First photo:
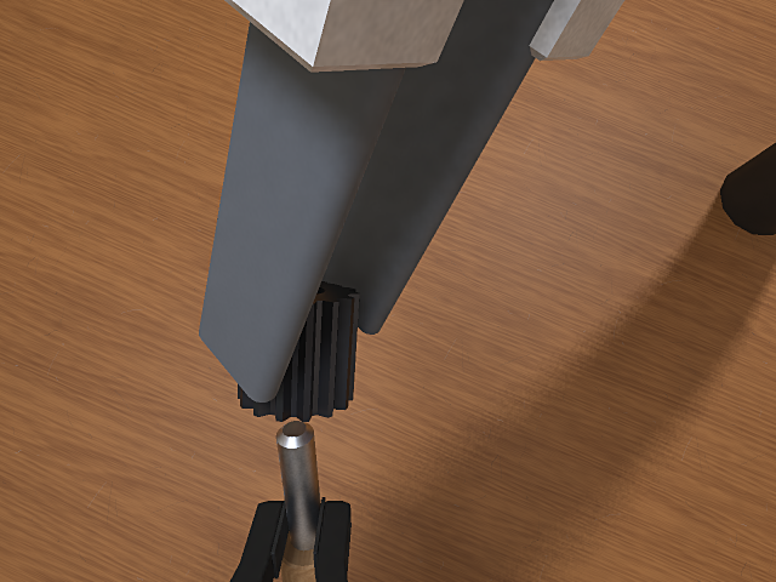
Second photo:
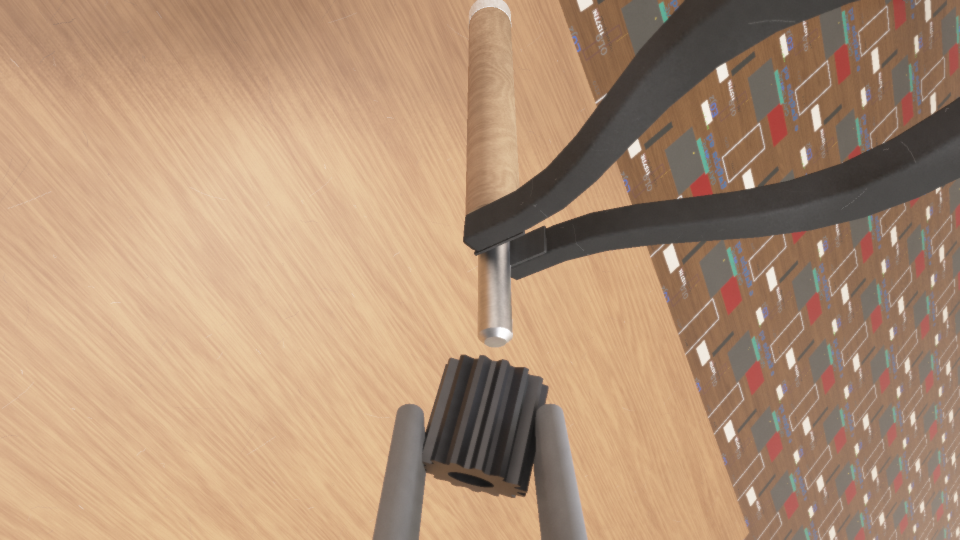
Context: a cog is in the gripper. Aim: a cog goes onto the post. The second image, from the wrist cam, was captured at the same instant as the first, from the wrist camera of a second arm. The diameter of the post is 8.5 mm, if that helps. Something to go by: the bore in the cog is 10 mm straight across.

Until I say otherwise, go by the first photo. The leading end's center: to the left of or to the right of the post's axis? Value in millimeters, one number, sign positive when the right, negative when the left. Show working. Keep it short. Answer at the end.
Leading end at (296, 395), post at (294, 428)
Gap along the axis ≈ 10.6 mm
Pushed straight on, it lands at (300, 433)
Its miss has a component of 5.9 px to the right
Scale that way ≈ 4.59 px/mm
Offset = 5.9 / 4.59 = 1.3 mm
Final answer: 1.3
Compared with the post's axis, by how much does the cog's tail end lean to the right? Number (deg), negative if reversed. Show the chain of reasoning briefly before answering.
Leading end at (296, 395)
10 mm back along its center line: (298, 350)
If it were straight, that would be at (292, 356)
The difference has a component of 6.6 px to the right
At about 4.97 px/mm, that's 6.6 / 4.97 = 1.3 mm
Its tail end leans asin(1.3 / 10) = 7° that way, so its leading end points to the left
Final answer: 7
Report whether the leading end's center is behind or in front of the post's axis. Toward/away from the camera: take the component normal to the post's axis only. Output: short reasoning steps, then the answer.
The first photo: leading end at (296, 395), post at (294, 428)
The second photo: leading end at (496, 377), post at (495, 342)
Let g be the gap along the axis, d the offset away from the first photo's camera, and s the offset to the right in the first photo
s ≈ 1.3 mm
In the first photo it looks 6.7 mm out along the axis: 0.75 g + 0.66 d = 6.7
In the second photo it looks 0.1 mm across the axis (right is positive): -0.62 d - 0.78 s = 0.1
Solving: g = 10.5 mm, d = -1.8 mm
Final answer: In front
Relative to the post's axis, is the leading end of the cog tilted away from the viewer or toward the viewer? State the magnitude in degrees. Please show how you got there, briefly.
Leading end at (296, 395)
10 mm back along its center line: (298, 350)
If it were straight, that would be at (292, 356)
The difference has a component of 6.3 px away from the viewer
At about 2.69 px/mm, that's 6.3 / 2.69 = 2.3 mm
Its tail end leans asin(2.3 / 10) = 13° that way, so its leading end points toward the viewer
Final answer: Toward, 13 degrees
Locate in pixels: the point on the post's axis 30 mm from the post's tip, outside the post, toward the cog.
(280, 312)
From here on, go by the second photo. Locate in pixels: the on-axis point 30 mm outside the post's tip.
(497, 466)
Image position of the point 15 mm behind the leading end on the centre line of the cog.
(480, 442)
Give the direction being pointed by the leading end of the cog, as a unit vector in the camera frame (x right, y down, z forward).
[0.25, -0.84, 0.49]
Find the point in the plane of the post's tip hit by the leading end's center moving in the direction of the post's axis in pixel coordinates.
(495, 337)
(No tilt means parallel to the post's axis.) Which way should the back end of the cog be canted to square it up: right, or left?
It should be canted right.
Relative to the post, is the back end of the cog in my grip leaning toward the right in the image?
No
